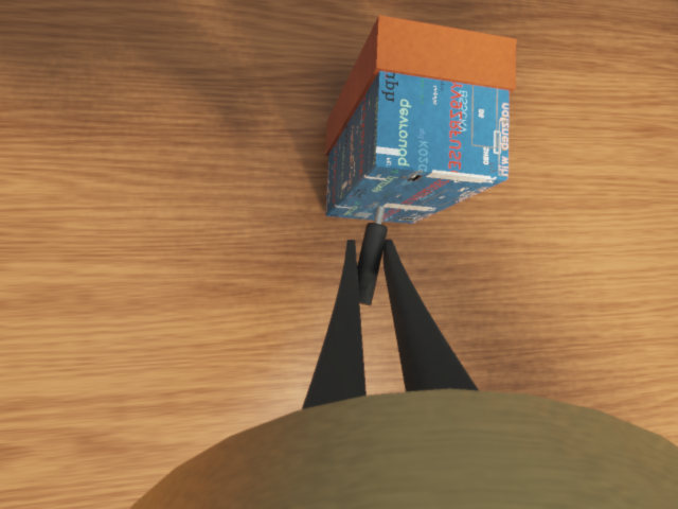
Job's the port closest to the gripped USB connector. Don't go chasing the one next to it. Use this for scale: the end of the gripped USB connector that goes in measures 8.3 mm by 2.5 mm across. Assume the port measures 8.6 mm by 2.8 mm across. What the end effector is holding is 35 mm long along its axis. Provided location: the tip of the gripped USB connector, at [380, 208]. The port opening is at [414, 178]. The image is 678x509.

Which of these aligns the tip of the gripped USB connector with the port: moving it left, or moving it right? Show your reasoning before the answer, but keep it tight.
Leading end at [380, 208], port at [414, 178]
Gap along the axis ≈ 12.8 mm
Pushed straight in, it lands at [382, 173]
Its miss has a component of 32.3 px left
Scale that way ≈ 2.73 px/mm
Offset = 32.3 / 2.73 = 11.8 mm
Answer: right
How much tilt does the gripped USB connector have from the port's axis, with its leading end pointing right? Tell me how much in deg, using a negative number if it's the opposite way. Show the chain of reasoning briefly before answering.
Leading end at [380, 208]
30 mm back along its center line: [363, 289]
If it were straight, that would be at [377, 291]
The difference has a component of 14.0 px left
At about 2.83 px/mm, that's 14.0 / 2.83 = 4.9 mm
Its back end leans asin(4.9 / 30) = 9° that way, so its leading end points right
Answer: 9
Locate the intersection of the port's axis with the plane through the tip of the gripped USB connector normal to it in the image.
[413, 212]
